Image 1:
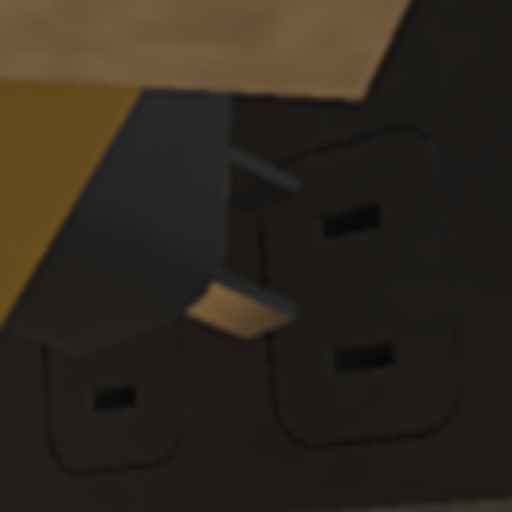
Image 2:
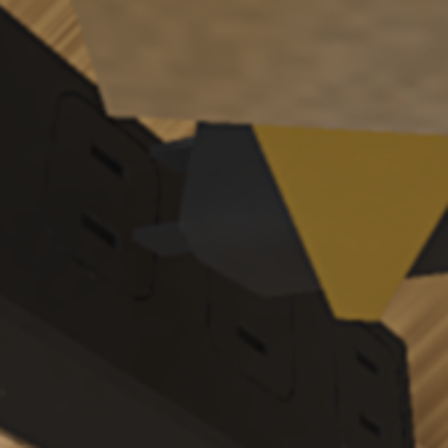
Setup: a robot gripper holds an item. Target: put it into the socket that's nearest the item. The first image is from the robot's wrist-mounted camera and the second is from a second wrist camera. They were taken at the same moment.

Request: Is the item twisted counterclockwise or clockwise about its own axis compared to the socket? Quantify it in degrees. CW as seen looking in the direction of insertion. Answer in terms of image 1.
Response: Counterclockwise, 7°

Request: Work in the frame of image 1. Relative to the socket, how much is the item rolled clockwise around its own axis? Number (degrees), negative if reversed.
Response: -7

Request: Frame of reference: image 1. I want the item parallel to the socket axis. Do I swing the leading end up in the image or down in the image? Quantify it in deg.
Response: Up, 15°

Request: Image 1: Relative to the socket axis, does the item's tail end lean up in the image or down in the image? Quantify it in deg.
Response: Up, 15°

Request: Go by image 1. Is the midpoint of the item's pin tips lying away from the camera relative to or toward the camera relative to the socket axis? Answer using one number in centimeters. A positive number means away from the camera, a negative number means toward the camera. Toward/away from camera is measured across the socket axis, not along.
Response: 0.33

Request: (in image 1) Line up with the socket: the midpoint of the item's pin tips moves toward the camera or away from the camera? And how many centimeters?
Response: Toward, 0.33 cm

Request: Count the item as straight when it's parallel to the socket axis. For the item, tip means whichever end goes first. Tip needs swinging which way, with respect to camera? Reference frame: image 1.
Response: Away from the camera.

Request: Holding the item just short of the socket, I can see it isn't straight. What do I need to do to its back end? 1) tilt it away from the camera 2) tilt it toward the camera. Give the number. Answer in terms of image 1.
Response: 2
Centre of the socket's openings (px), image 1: (353, 289)
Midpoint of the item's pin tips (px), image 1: (275, 259)
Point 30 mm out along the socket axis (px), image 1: (102, 263)
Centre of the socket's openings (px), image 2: (105, 194)
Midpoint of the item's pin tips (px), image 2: (154, 201)
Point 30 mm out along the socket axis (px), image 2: (278, 107)
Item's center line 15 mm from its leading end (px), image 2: (238, 184)
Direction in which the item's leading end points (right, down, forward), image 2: [-0.79, 0.14, 0.60]
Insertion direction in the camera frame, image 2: [-0.81, 0.37, 0.46]
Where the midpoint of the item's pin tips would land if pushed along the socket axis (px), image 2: (117, 219)
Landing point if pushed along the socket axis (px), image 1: (328, 265)
